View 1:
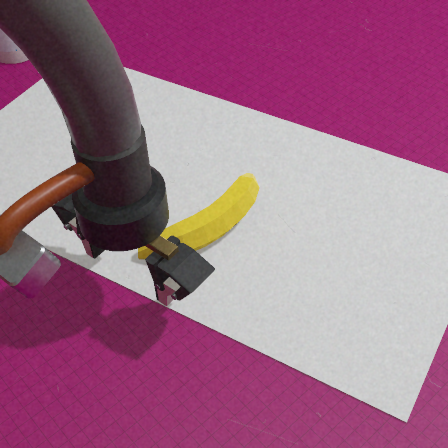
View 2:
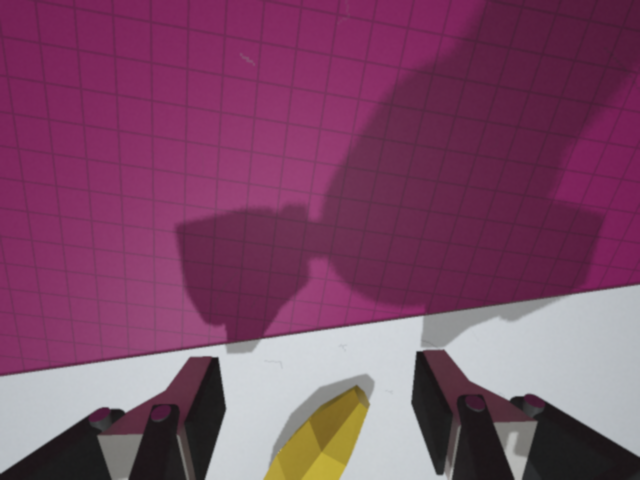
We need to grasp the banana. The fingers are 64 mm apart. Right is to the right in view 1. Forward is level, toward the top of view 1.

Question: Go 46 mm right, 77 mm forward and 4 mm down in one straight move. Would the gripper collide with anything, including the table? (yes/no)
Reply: yes
